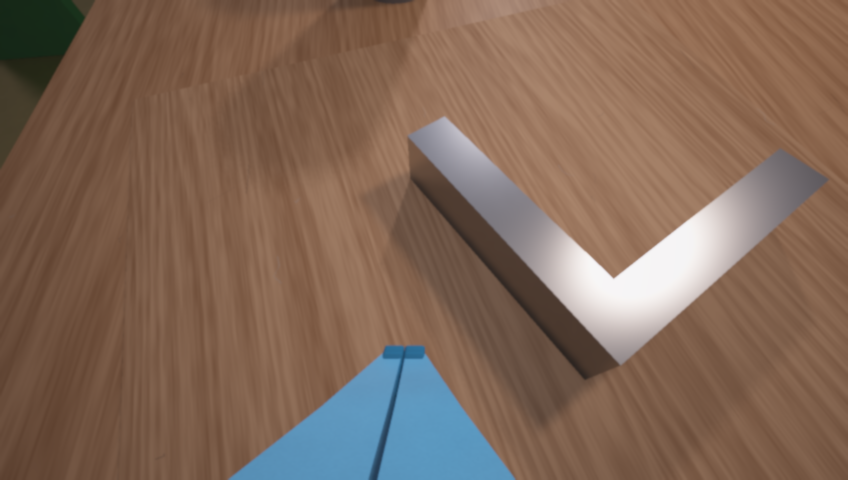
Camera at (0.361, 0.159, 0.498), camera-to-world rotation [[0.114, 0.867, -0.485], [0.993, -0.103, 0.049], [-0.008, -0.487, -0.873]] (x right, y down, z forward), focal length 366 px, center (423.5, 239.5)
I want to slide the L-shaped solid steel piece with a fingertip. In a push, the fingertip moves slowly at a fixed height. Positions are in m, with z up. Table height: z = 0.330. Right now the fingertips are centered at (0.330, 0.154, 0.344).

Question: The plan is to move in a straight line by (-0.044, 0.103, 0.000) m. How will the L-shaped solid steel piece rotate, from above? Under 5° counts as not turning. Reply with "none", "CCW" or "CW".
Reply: none

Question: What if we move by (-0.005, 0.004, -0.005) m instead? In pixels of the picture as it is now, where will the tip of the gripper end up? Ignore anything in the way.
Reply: (413, 349)

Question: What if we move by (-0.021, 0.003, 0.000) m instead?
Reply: (406, 310)
